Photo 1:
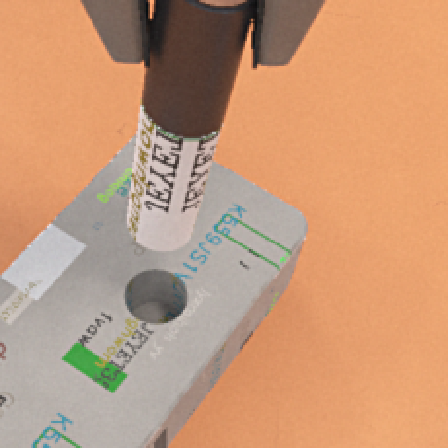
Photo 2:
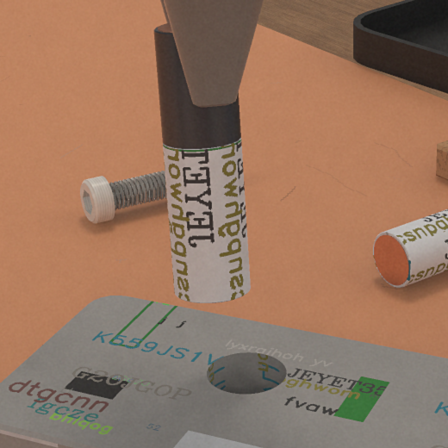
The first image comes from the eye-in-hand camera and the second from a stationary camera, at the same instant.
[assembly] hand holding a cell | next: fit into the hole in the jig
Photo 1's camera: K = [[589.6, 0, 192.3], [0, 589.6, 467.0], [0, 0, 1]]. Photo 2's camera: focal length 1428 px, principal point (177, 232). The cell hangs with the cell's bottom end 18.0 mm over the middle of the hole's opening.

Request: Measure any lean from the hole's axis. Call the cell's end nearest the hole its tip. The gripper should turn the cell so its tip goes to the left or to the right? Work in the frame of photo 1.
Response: So the tip goes to the right.
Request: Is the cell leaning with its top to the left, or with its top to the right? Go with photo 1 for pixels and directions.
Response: Top to the right
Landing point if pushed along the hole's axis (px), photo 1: (160, 276)
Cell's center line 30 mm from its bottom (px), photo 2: (201, 135)
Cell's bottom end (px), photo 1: (159, 224)
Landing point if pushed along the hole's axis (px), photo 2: (216, 373)
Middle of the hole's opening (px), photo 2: (246, 372)
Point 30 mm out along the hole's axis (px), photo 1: (154, 205)
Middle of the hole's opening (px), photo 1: (156, 296)
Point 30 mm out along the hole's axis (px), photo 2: (241, 232)
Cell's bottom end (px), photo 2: (212, 291)
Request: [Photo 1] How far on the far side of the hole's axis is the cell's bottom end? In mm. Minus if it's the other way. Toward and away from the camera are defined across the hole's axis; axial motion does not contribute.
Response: +5.7
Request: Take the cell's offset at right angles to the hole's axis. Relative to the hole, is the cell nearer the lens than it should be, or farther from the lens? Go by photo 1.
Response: Farther
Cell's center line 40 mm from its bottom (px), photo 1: (196, 43)
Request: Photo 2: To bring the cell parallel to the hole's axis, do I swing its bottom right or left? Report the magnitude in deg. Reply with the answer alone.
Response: Left, 1.5 degrees
